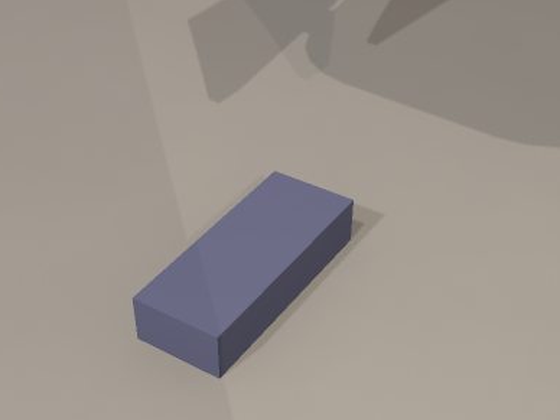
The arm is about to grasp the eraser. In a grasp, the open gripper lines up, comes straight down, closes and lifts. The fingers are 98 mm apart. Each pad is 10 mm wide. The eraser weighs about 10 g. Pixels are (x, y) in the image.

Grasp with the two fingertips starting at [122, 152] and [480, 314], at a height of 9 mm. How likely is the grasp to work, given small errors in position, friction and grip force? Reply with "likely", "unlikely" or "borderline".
borderline
